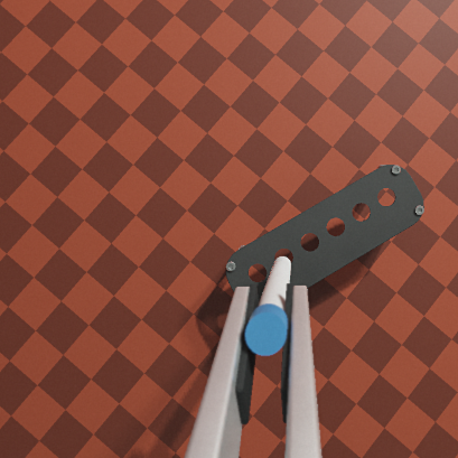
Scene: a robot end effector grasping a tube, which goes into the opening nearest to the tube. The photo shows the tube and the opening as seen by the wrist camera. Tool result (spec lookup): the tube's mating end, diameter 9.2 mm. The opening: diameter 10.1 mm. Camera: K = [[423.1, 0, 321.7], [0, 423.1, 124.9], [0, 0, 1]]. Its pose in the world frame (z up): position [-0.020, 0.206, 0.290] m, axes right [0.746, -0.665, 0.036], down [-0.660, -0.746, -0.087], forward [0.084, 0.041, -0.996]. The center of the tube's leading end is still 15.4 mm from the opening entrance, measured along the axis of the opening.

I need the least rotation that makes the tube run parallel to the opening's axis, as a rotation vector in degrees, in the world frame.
[2, -3, 0]
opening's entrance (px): (283, 257)
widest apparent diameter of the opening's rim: 19 px
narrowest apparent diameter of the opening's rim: 18 px
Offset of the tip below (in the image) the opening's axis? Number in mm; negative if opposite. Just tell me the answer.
0.4
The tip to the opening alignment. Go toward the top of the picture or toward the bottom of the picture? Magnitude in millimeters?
up, 0.4 mm
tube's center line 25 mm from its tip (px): (279, 275)
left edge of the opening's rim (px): (274, 257)
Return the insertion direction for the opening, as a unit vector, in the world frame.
[0.00, 0.00, -1.00]
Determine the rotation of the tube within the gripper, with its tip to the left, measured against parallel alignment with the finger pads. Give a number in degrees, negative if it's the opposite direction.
1
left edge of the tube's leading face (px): (274, 265)
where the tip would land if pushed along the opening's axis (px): (284, 258)
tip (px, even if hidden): (282, 265)
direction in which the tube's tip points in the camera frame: [-0.05, 0.14, 0.99]
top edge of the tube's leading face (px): (282, 257)
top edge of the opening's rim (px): (283, 248)
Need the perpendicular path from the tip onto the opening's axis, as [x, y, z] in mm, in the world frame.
[0.2, 0.3, 0.0]
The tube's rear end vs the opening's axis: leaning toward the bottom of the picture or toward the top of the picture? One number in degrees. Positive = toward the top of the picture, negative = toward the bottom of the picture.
3
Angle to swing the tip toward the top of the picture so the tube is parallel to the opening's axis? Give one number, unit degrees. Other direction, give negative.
3
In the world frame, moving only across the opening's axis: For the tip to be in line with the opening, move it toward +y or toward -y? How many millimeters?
+y, 0.3 mm
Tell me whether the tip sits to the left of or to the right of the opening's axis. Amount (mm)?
right, 0.1 mm
